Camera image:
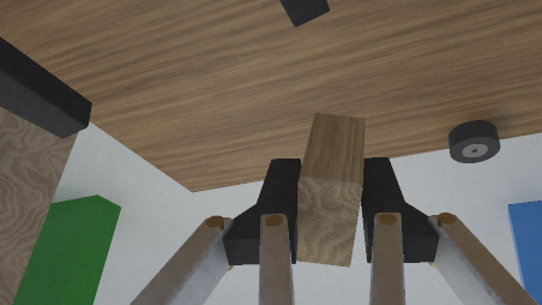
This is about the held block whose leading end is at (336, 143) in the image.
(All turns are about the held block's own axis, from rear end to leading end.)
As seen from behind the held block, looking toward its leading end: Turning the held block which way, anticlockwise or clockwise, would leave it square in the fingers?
clockwise
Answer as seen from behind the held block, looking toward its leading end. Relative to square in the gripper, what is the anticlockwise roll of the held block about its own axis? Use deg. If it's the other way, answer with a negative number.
5
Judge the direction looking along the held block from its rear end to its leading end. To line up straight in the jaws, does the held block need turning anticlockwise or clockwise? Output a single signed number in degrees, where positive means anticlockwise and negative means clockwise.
-5
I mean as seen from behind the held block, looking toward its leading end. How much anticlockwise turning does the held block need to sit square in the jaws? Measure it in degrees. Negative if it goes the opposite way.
-5
